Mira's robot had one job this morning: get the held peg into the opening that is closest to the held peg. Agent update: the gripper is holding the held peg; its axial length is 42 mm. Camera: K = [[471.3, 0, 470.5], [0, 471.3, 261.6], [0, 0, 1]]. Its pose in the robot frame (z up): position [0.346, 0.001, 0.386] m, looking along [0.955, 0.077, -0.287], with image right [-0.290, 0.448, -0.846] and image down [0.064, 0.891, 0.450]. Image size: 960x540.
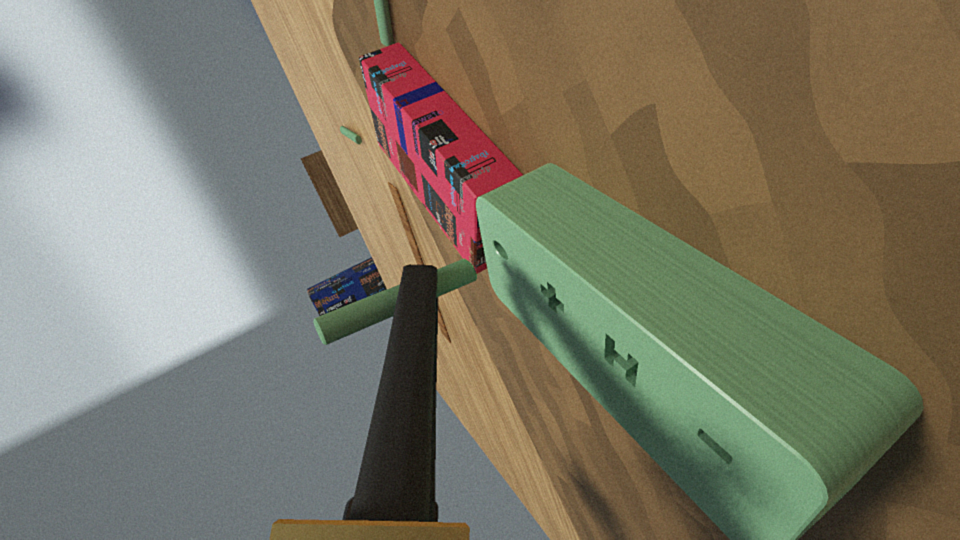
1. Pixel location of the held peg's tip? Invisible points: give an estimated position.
(471, 269)
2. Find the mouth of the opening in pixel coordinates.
(500, 250)
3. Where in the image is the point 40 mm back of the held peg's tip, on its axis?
(326, 328)
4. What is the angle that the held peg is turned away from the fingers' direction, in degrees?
59 deg
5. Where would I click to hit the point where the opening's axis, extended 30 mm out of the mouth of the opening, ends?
(403, 302)
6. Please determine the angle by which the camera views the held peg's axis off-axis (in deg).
65 deg
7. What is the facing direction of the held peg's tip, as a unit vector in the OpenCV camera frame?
[0.84, -0.34, 0.43]
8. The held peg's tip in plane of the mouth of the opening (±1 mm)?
No
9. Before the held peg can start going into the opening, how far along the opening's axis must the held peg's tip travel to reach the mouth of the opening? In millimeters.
10.1 mm
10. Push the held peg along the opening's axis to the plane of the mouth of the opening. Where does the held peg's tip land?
(502, 252)
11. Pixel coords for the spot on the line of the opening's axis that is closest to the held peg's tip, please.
(469, 267)
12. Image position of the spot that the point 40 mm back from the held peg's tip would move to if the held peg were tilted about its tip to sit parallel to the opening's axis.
(332, 343)
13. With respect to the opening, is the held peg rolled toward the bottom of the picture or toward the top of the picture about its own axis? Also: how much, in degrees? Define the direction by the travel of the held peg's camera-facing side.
Down, 21 deg
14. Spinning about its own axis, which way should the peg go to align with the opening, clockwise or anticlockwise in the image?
It should go anticlockwise.
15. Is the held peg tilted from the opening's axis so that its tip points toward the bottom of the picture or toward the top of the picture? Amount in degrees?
Down, 5 deg
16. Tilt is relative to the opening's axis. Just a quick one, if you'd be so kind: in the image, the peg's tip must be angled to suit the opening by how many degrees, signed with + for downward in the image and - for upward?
-5°
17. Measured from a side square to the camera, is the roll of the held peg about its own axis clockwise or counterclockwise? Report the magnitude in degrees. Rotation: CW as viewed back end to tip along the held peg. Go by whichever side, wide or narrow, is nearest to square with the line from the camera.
Counterclockwise, 26 deg
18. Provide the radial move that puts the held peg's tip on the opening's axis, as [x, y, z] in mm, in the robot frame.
[0.8, -0.6, 0.0]
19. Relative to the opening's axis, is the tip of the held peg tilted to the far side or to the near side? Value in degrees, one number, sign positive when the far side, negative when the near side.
9
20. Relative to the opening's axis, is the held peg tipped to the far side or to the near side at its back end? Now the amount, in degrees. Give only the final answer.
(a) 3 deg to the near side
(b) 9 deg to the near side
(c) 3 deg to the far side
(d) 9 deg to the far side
b
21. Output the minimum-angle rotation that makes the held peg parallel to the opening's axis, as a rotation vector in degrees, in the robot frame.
[-6, 8, 0]
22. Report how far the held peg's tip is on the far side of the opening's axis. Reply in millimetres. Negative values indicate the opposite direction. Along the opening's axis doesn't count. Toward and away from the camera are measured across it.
-0.8
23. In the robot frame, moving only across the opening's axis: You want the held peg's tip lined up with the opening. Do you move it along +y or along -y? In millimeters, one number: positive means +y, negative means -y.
-0.6
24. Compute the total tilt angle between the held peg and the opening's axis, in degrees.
10 deg
